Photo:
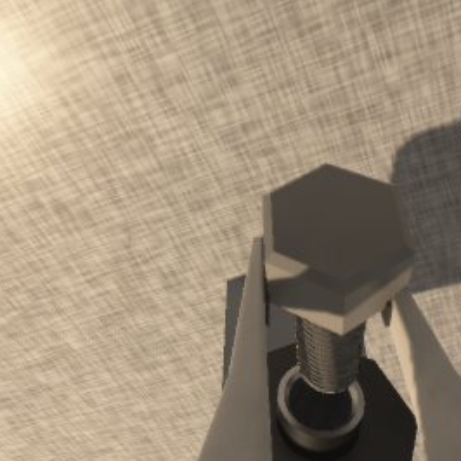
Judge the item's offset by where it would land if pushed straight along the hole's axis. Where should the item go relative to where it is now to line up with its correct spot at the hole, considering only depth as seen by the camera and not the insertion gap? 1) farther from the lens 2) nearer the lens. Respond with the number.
2
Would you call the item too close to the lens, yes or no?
No
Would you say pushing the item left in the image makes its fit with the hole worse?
No
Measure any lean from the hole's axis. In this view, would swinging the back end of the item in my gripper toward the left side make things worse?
Yes
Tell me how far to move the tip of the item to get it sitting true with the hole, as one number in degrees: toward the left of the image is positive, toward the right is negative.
2°
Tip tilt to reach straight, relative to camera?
16° toward the camera.
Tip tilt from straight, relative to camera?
16° away from the camera.
